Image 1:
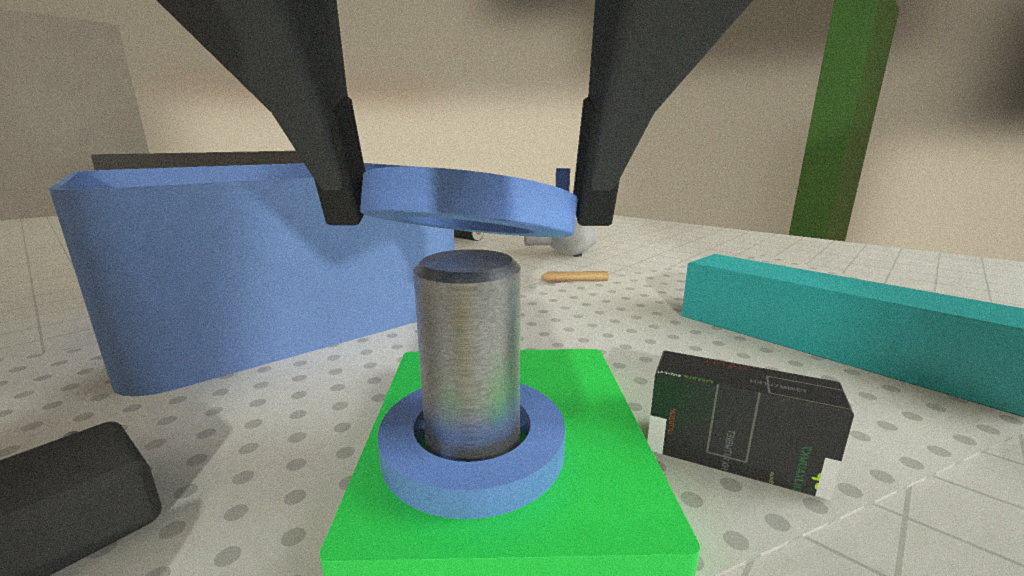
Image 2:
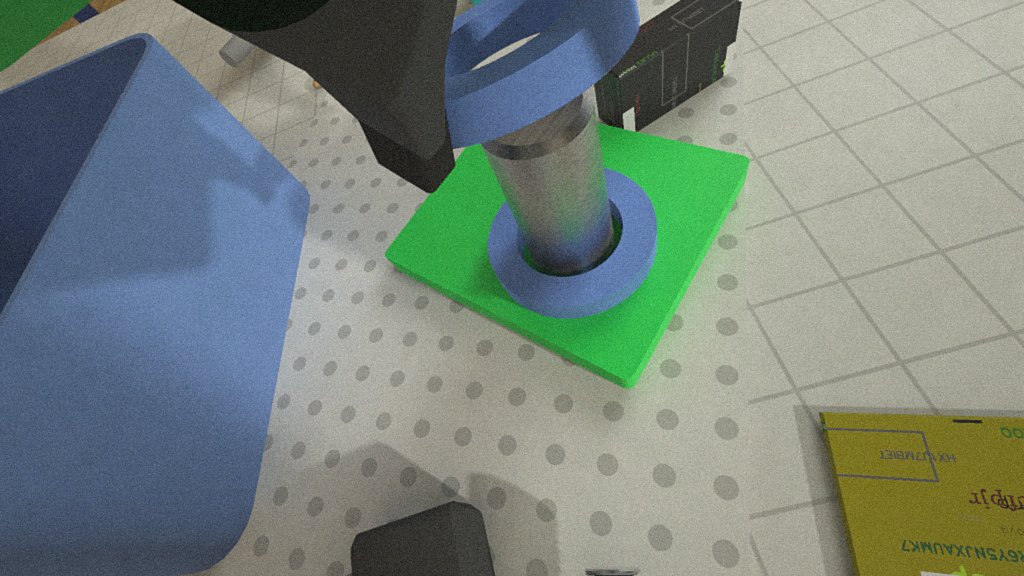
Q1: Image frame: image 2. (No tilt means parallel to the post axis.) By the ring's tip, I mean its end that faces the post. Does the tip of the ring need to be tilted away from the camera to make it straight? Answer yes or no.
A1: yes

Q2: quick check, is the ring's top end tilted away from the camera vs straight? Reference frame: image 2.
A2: yes

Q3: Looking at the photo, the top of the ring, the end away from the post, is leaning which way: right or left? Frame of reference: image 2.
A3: left

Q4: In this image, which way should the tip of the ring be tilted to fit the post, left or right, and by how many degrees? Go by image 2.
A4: Left, 6 degrees

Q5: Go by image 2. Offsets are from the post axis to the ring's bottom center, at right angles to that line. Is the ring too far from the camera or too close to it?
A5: Too far from the camera, by 2.1 mm.

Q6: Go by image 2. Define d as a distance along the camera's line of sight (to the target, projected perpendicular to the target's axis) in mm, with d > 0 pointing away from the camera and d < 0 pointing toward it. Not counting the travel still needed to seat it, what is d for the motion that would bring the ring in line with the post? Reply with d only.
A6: -2.1

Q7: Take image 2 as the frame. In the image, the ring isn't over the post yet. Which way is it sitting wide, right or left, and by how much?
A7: Left, 1.5 mm

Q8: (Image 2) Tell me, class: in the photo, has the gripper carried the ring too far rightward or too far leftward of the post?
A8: It has carried it too far leftward.
